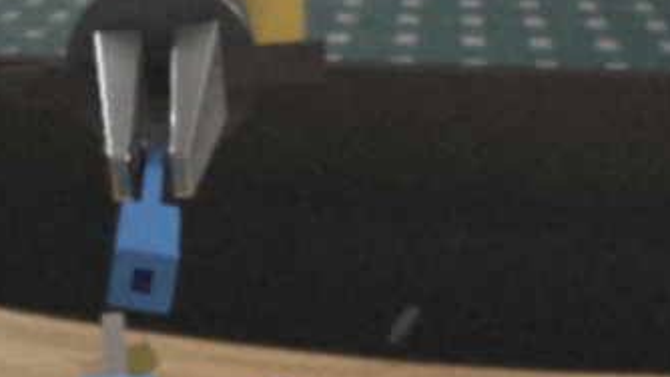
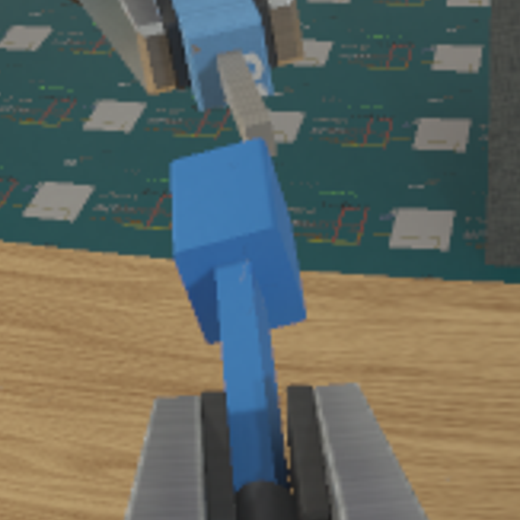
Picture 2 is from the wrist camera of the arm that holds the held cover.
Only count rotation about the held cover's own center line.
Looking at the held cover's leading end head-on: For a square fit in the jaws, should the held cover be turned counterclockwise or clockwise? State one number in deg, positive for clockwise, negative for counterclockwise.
-13
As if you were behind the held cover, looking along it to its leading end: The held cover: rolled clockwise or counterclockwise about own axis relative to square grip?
counterclockwise
